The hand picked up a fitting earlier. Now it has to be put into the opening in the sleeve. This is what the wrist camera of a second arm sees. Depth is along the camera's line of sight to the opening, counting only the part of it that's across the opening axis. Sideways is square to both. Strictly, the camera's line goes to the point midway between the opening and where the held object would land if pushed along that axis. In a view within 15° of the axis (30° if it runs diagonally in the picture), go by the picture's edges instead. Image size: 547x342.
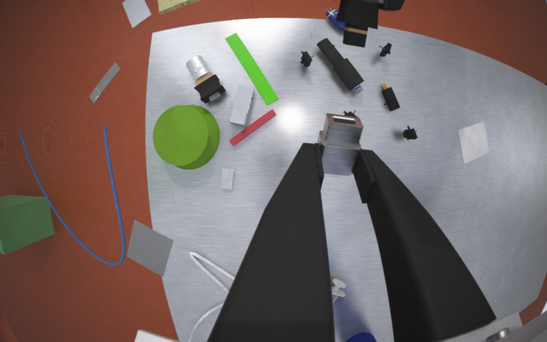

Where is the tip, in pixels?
(353,45)
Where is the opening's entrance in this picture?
(344,120)
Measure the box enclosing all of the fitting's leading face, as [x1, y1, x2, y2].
[342, 43, 364, 47]
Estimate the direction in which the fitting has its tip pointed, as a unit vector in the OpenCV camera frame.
[-0.06, 0.78, 0.62]
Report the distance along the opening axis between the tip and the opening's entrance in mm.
29 mm
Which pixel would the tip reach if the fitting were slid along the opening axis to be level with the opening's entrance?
(340,112)
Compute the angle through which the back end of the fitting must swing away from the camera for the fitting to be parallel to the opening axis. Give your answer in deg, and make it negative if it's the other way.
-2
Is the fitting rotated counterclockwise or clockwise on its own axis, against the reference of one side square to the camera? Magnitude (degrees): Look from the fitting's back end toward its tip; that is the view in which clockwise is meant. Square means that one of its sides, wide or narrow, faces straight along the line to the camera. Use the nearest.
Counterclockwise, 33°
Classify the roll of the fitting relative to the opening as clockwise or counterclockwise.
Counterclockwise
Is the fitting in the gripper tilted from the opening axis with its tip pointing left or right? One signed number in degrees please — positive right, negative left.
0
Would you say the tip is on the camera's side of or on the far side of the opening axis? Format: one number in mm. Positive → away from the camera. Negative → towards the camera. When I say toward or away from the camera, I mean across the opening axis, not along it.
7
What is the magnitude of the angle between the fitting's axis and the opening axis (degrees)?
2°
